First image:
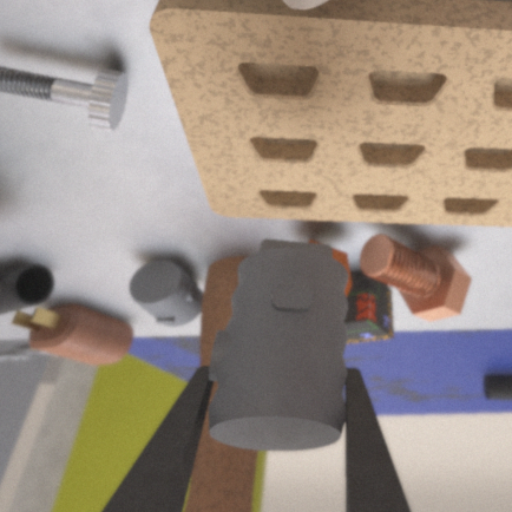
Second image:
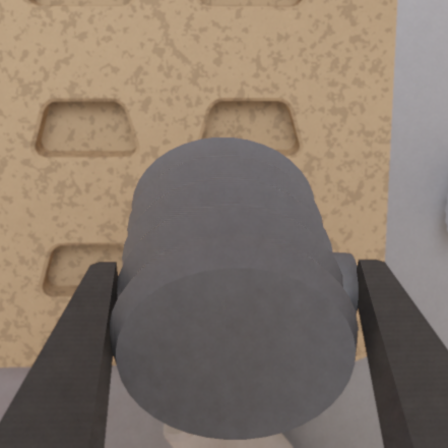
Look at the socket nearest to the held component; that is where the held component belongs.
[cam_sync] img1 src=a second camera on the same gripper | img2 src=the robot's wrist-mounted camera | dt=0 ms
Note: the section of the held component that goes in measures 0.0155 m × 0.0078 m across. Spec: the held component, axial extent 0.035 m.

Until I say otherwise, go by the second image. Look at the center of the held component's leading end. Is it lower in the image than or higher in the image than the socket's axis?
Lower
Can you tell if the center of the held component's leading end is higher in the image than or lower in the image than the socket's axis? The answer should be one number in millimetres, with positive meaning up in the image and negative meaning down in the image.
-2.9
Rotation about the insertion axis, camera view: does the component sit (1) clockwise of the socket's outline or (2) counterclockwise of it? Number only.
1
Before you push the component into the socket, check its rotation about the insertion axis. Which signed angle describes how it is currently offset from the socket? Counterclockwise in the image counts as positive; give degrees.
-5°
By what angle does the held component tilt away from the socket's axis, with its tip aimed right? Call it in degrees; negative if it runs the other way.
0
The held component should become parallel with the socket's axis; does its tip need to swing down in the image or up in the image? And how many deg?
Down, 9°
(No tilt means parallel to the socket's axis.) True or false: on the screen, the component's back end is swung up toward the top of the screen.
False
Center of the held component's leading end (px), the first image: [296, 251]
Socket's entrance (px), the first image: [284, 150]
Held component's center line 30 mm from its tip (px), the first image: [279, 401]
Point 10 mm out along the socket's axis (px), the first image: [280, 183]
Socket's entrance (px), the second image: [250, 129]
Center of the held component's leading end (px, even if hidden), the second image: [222, 191]
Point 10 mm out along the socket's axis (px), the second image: [254, 141]
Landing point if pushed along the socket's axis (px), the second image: [217, 146]
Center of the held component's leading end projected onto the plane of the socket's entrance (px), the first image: [305, 145]
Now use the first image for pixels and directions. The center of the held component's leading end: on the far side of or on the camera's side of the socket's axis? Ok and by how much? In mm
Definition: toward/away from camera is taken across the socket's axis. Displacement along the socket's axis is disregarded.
Camera's side, 3.4 mm
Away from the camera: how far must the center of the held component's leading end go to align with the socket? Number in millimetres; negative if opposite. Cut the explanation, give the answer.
3.4
